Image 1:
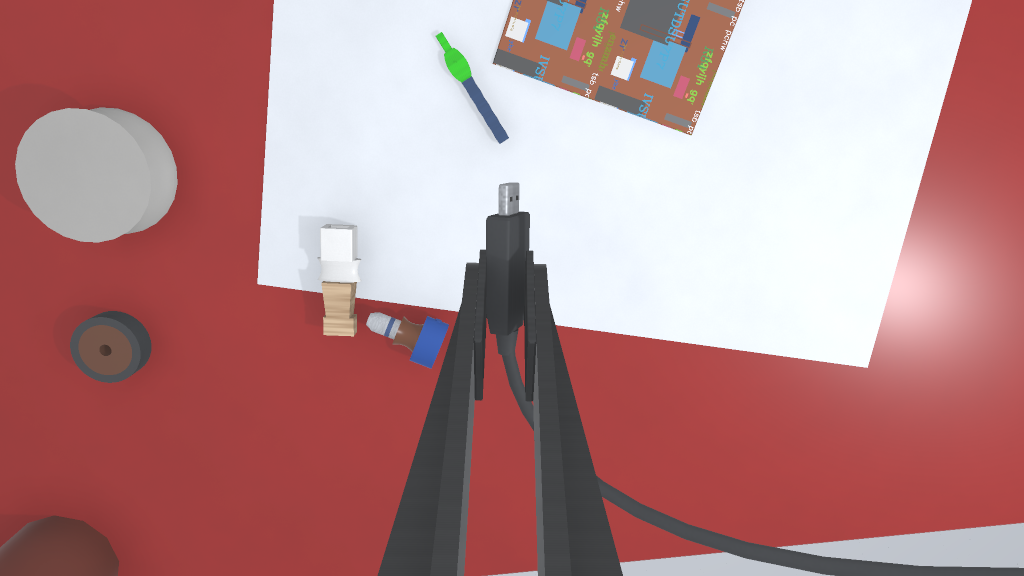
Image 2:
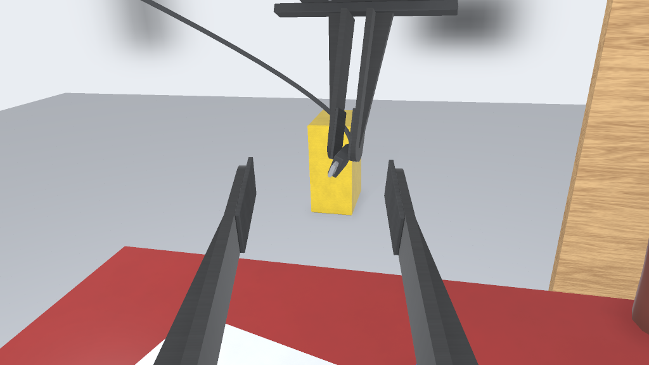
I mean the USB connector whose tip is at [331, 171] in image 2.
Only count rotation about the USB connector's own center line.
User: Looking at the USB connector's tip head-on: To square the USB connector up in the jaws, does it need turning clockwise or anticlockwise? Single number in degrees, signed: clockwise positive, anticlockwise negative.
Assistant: -23

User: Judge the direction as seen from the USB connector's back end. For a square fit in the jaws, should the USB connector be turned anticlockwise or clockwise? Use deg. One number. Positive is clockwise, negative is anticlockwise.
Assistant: 23
